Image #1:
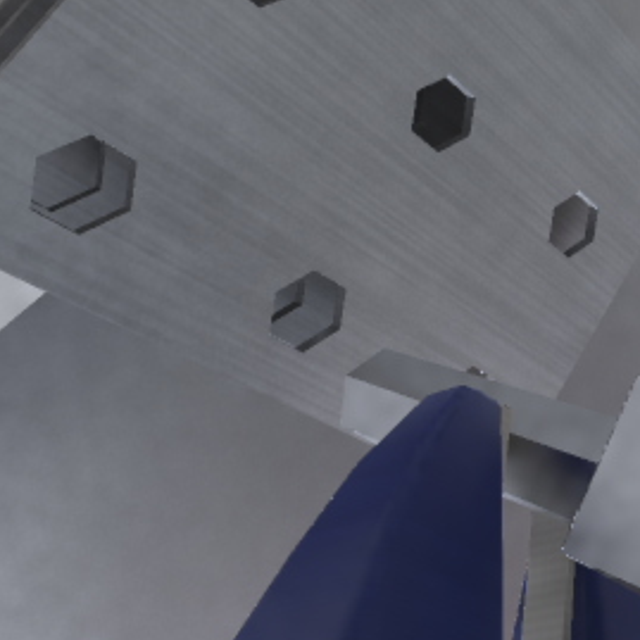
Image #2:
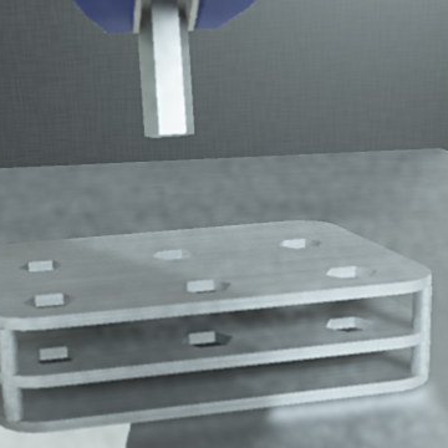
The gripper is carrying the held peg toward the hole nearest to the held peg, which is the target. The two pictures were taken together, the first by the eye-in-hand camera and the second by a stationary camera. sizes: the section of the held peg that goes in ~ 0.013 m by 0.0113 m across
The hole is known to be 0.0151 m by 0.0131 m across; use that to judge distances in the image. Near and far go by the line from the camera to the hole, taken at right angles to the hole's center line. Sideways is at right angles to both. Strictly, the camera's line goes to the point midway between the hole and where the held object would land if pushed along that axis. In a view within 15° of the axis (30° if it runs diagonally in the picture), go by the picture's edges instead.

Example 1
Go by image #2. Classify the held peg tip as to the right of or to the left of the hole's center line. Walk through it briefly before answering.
Tip at (169, 135), hole at (205, 286)
Gap along the axis ≈ 42.3 mm
Pushed straight in, it lands at (176, 292)
Its miss has a component of 29.3 px to the left
Scale that way ≈ 3.63 px/mm
Offset = 29.3 / 3.63 = 8.1 mm
So: left
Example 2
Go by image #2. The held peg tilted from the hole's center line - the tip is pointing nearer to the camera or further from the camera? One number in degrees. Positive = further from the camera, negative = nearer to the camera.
-9
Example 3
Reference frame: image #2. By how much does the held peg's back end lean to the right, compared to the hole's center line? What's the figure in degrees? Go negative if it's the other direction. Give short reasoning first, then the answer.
Tip at (169, 135)
30 mm back along its center line: (161, 16)
If it were straight, that would be at (164, 13)
The difference has a component of 3.0 px to the left
At about 3.95 px/mm, that's 3.0 / 3.95 = 0.8 mm
Its back end leans asin(0.8 / 30) = 2° that way, so its tip points to the right
So: -2
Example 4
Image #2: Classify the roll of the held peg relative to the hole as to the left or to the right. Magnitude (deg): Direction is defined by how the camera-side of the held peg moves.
2° left
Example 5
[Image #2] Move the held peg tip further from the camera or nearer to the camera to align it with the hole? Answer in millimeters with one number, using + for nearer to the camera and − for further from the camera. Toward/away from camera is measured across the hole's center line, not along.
-5.6
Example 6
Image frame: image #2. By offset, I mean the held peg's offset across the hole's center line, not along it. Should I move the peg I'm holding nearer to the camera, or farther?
I should move it farther.
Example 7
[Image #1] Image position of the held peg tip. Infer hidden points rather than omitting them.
(379, 395)
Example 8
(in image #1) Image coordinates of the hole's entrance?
(308, 311)
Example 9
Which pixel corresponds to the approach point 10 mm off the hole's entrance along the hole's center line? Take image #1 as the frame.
(335, 328)
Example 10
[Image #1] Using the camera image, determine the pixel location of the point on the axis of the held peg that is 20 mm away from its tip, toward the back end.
(473, 429)
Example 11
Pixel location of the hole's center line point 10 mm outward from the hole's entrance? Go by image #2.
(204, 250)
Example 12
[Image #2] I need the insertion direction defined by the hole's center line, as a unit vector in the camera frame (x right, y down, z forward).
[0.05, 0.96, 0.27]
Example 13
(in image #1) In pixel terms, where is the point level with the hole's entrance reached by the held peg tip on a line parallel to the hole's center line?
(254, 307)
